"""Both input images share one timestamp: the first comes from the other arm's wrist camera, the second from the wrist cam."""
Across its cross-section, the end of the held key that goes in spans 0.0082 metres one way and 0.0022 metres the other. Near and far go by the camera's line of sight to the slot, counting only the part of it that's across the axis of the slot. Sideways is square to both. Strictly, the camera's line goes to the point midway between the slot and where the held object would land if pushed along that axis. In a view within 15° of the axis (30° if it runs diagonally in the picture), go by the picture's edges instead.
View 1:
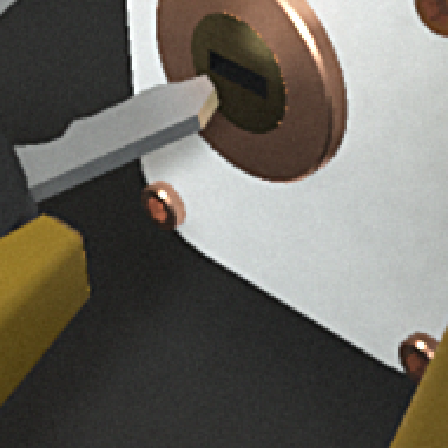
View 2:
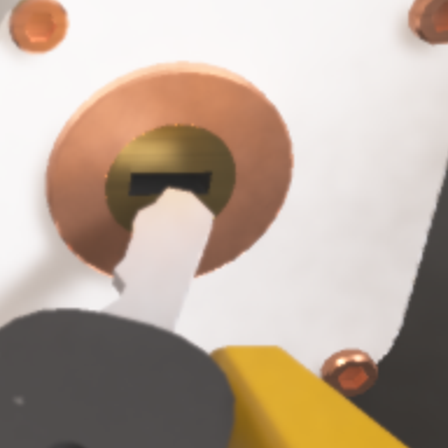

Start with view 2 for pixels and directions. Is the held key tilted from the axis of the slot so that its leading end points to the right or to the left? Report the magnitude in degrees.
29° right
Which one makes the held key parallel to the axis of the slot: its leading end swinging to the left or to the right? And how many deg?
29° left
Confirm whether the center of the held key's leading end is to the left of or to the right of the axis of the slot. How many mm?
0.0 mm
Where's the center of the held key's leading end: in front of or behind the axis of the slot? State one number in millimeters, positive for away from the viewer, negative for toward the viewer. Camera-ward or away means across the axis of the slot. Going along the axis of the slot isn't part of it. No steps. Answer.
0.0
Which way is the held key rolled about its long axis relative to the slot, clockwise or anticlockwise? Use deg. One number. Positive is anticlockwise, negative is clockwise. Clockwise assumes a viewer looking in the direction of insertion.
1
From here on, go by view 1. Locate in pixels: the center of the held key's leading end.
(212, 88)
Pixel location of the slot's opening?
(238, 74)
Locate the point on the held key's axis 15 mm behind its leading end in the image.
(82, 145)
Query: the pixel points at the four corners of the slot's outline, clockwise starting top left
(208, 48), (267, 78), (268, 100), (209, 70)
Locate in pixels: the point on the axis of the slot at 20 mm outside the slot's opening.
(98, 154)
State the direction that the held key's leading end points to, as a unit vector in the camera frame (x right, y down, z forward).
[0.91, -0.40, 0.11]
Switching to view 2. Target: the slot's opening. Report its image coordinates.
(169, 183)
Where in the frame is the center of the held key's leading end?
(178, 198)
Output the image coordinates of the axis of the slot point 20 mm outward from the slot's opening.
(222, 269)
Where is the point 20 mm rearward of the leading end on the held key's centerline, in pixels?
(129, 319)
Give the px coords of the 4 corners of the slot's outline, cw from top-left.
(131, 172), (212, 171), (208, 194), (128, 195)
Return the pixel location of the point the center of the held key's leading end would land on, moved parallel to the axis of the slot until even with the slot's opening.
(169, 184)
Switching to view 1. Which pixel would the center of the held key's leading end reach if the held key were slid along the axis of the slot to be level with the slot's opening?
(237, 74)
